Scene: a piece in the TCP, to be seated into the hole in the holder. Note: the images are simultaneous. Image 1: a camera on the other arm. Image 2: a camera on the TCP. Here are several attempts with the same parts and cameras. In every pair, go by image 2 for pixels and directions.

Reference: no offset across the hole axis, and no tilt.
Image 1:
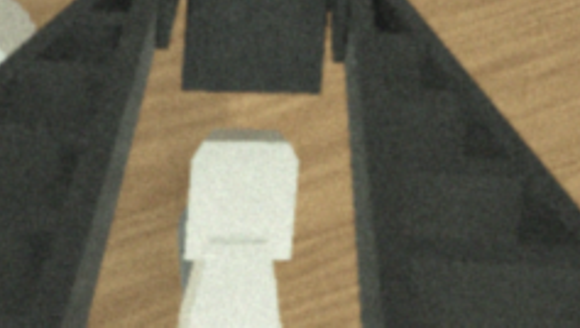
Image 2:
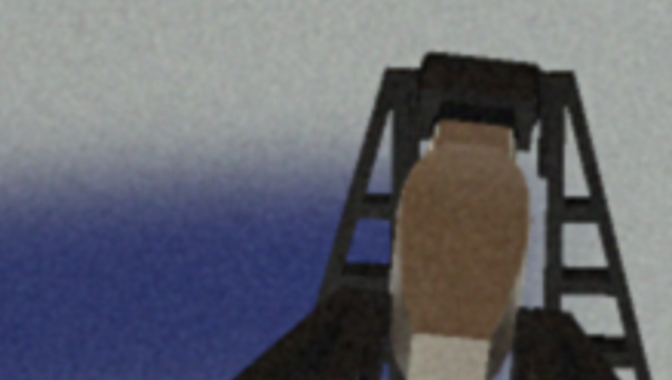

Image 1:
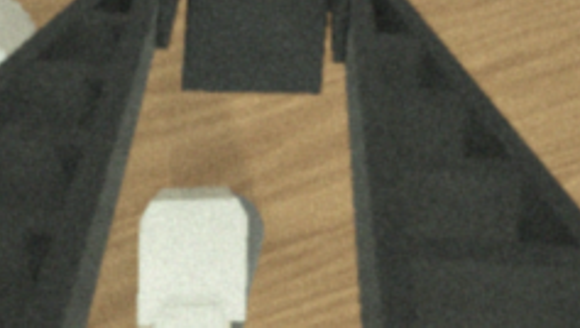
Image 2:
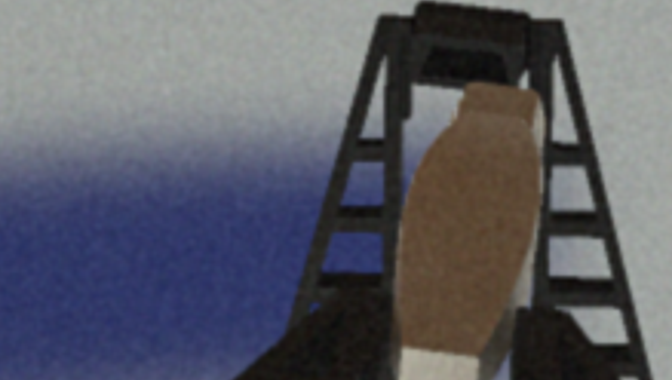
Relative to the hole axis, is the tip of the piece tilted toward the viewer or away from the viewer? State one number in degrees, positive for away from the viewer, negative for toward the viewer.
-5

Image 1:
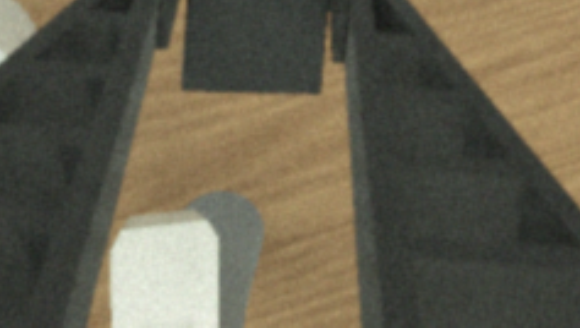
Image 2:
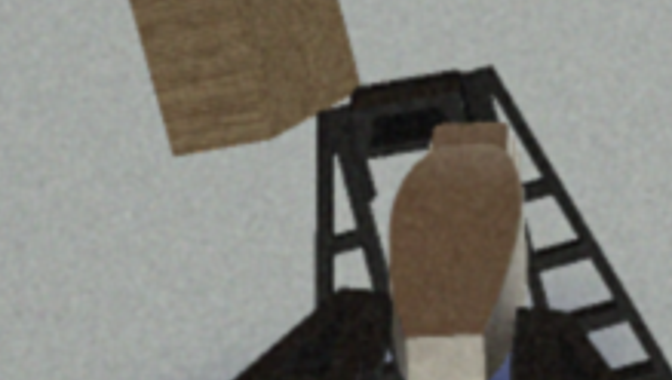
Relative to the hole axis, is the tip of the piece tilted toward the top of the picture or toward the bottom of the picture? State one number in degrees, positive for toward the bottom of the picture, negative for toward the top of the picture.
-6
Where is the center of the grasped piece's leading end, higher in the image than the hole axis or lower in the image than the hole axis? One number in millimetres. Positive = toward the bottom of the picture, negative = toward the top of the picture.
-2.7
